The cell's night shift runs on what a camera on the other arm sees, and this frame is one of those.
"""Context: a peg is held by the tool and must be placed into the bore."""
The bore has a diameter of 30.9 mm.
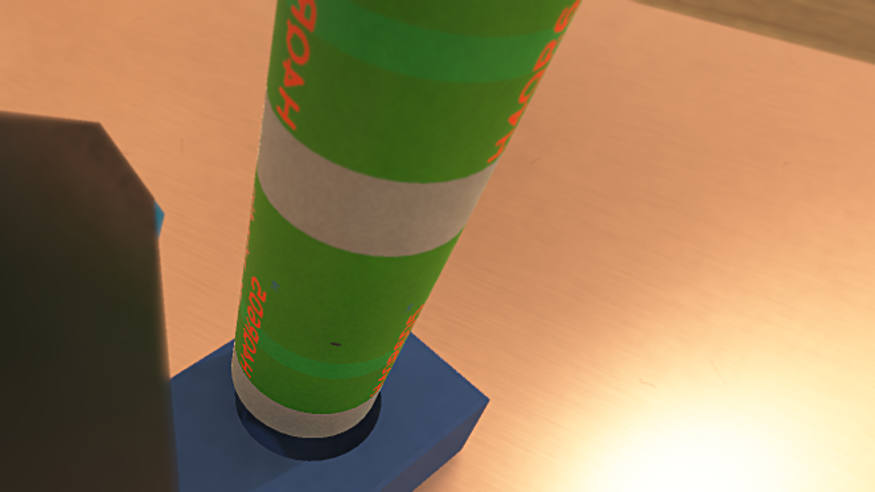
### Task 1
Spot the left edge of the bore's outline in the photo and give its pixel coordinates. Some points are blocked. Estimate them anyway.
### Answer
(235, 386)

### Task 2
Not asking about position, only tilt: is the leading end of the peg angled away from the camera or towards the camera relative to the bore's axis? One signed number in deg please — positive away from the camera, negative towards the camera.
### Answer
0

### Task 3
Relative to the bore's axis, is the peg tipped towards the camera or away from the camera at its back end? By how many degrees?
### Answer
0 degrees

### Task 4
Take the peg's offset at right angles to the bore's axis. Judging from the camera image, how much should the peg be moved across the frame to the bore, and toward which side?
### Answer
1.3 mm toward the right

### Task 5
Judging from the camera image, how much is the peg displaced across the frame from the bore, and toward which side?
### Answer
1.3 mm toward the left

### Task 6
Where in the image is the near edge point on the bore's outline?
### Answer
(301, 460)

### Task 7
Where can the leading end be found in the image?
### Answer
(303, 376)

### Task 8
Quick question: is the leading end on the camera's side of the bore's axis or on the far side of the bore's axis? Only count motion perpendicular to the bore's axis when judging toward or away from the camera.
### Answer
far side

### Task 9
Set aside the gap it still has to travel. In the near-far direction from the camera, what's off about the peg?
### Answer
It's too far from the camera.

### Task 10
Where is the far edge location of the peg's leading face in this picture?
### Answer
(309, 326)

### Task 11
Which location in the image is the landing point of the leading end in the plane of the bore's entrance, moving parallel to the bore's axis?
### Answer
(302, 387)

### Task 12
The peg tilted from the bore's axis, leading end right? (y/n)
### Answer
no

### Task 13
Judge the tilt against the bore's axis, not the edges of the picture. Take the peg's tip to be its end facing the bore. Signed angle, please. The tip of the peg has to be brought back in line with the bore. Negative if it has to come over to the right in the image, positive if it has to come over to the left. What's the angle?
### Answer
-6°

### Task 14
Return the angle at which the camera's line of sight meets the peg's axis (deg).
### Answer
34 degrees

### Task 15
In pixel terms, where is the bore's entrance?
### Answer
(307, 394)
